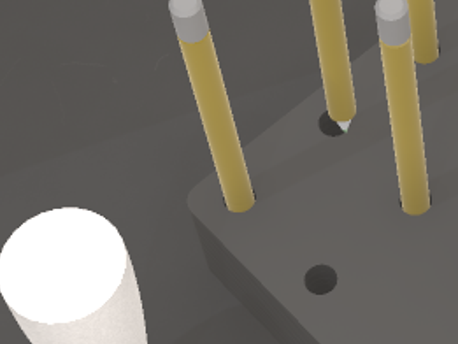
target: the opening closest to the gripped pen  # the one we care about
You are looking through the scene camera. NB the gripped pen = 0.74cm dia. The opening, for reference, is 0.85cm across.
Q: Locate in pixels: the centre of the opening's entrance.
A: (334, 122)

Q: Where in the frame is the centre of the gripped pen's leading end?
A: (345, 131)

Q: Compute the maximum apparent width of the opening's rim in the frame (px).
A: 32

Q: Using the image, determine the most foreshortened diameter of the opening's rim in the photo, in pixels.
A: 27

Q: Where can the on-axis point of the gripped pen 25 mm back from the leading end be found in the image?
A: (338, 83)

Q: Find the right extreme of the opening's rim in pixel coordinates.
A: (350, 119)

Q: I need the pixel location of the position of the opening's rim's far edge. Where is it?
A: (331, 109)

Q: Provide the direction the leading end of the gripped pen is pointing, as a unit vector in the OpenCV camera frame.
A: [-0.03, 0.53, 0.85]

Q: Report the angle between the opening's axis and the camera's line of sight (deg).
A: 30

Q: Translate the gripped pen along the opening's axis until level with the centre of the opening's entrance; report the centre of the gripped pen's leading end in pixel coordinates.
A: (345, 132)

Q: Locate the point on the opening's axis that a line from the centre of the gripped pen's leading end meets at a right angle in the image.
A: (333, 120)

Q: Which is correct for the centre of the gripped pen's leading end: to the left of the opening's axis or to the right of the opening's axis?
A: right

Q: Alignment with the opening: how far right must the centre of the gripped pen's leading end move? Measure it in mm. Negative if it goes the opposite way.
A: -2

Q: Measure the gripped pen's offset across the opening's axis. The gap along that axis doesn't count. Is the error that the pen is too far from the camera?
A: No

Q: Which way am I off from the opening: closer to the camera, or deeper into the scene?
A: Closer to the camera.

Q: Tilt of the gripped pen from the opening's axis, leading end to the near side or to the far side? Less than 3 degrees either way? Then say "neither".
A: neither

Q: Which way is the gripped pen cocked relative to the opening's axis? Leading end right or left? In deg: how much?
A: 1 degree left
